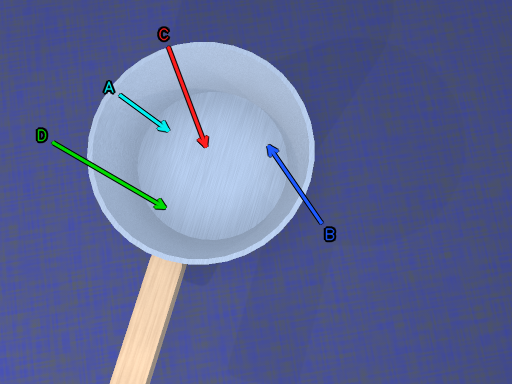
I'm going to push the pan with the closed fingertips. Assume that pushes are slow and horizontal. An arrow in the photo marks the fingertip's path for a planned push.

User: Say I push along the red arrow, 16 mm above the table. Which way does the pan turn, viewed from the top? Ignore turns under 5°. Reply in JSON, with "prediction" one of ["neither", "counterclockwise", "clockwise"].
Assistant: {"prediction": "neither"}
